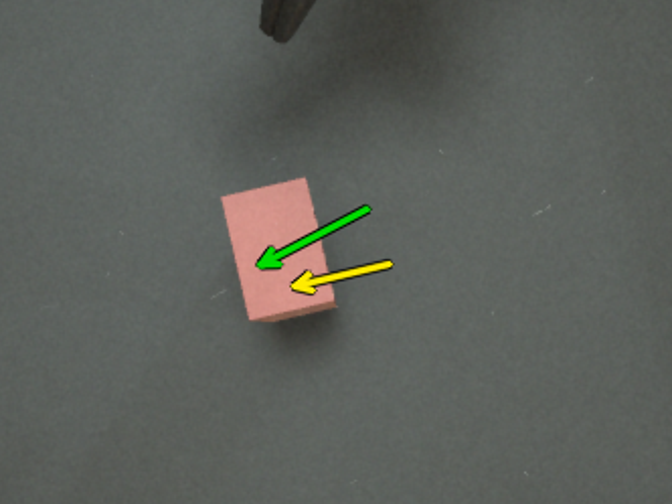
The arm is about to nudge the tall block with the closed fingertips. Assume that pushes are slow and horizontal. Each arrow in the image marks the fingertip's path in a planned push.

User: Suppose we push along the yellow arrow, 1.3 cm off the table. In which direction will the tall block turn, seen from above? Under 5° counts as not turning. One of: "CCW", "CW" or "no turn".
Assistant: CW
